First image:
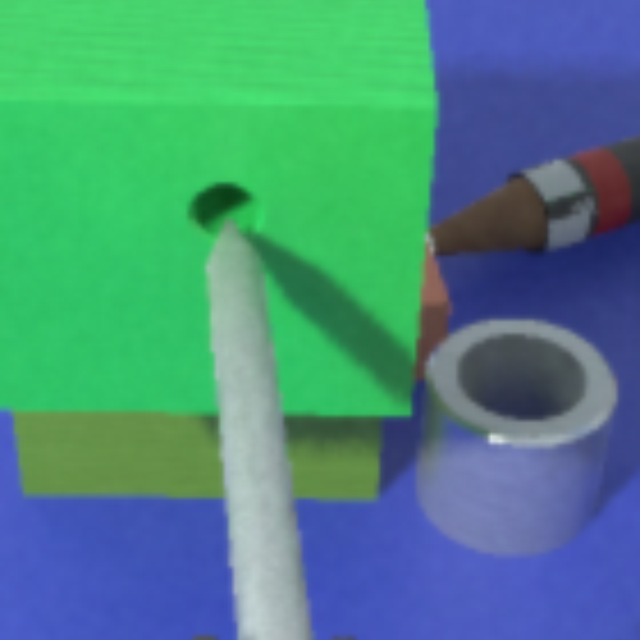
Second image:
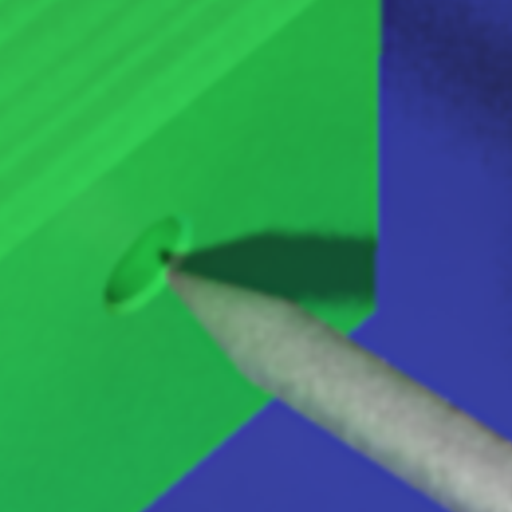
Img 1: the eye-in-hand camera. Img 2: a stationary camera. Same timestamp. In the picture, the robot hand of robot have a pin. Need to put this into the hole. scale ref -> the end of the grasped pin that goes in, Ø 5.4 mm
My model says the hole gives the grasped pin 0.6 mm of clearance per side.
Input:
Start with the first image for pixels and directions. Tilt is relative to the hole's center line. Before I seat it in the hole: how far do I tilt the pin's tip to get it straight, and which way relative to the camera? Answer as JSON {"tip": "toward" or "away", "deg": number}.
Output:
{"tip": "toward", "deg": 4.9}

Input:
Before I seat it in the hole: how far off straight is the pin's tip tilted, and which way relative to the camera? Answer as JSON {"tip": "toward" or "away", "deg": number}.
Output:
{"tip": "away", "deg": 4.9}

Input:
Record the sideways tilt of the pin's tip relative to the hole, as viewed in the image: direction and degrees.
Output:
Left, 4.9°

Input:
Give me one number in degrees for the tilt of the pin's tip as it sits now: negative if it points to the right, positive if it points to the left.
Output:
+4.9°

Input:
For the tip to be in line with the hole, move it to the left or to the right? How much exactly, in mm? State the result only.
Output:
0 mm
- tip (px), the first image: [229, 222]
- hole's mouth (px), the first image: [226, 214]
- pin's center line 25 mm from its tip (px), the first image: [246, 372]
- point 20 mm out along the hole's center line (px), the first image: [219, 344]
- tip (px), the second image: [168, 274]
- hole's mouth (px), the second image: [148, 264]
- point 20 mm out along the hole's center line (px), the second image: [381, 462]
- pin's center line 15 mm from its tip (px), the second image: [357, 396]
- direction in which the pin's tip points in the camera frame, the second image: [-0.78, -0.54, 0.33]
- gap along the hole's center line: 1 mm
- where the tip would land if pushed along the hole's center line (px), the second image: [153, 261]
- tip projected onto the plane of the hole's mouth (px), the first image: [230, 214]
